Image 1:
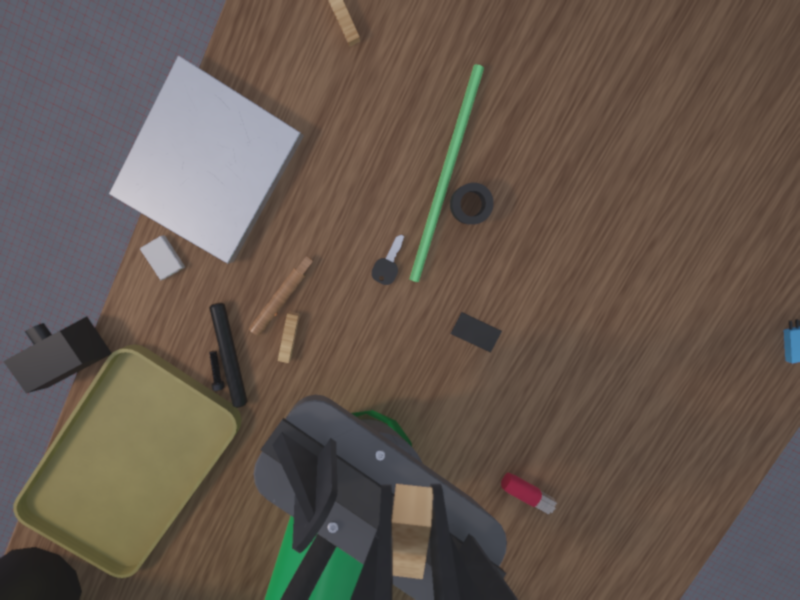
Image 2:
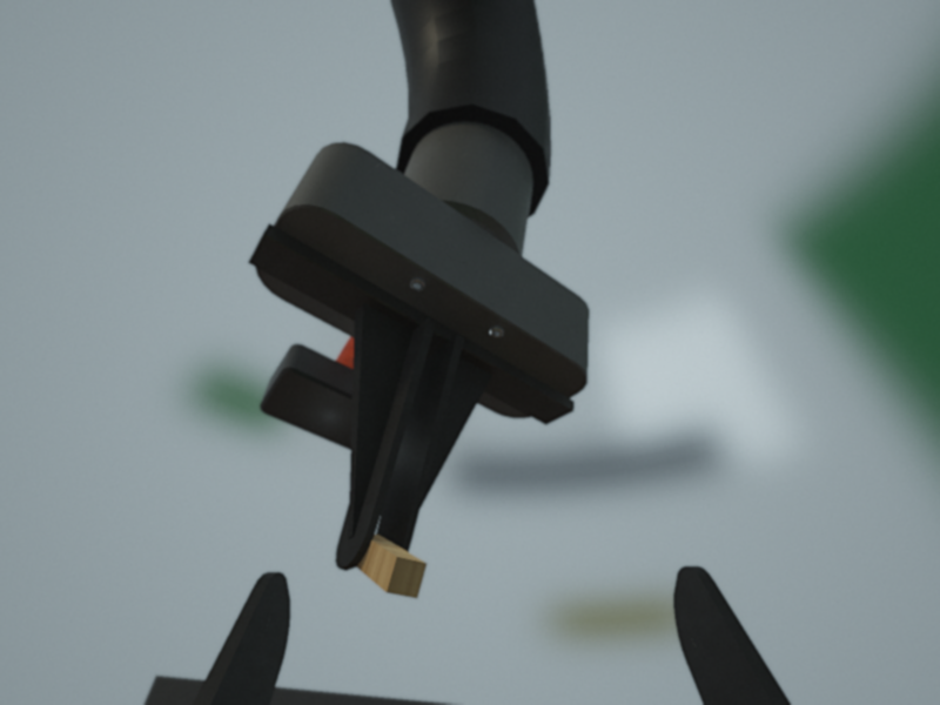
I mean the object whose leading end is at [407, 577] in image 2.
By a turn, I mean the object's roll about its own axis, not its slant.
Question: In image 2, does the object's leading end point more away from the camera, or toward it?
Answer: Toward

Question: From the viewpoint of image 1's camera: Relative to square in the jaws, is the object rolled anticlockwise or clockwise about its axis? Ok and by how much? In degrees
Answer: Clockwise, 7°

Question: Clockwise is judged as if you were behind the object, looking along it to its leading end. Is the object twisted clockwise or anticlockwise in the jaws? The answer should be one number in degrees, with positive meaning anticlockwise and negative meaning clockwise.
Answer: -7
